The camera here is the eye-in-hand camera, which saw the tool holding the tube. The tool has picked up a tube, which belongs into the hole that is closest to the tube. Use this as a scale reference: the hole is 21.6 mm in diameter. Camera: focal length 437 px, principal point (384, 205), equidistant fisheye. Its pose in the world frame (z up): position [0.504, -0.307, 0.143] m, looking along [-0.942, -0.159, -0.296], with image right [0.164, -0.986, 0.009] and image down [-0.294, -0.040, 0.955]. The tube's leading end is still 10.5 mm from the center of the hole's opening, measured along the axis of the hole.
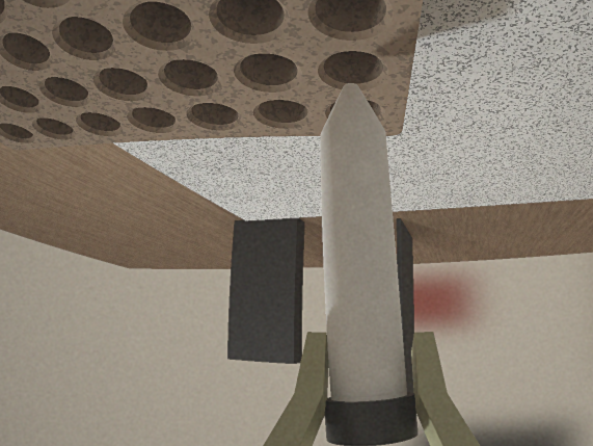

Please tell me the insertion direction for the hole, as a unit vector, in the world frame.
[0.00, 0.00, -1.00]
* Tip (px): (350, 87)
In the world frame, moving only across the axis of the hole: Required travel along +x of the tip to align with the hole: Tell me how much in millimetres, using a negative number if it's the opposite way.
-6.1
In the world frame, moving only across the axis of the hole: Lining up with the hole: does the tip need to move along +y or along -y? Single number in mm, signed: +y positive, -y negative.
-1.2
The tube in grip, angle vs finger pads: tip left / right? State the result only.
Left
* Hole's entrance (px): (353, 72)
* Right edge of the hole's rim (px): (383, 73)
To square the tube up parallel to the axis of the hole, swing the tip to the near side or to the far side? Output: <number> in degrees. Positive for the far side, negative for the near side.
-2.2
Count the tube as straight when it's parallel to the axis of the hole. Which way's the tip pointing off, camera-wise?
Away from the camera.
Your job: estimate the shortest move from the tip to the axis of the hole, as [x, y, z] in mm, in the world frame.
[-6.1, -1.2, 0.0]
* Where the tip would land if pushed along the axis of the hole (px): (351, 62)
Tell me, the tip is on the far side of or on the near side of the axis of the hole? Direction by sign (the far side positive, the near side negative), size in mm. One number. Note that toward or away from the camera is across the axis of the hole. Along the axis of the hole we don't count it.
-6.2
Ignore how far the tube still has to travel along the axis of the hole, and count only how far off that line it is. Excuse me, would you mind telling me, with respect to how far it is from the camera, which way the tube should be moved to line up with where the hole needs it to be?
Farther from the camera
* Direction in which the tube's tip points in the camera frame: [-0.07, -0.94, 0.33]
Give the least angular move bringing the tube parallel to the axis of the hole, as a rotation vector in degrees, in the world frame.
[-3, -3, 0]
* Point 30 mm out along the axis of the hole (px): (351, 147)
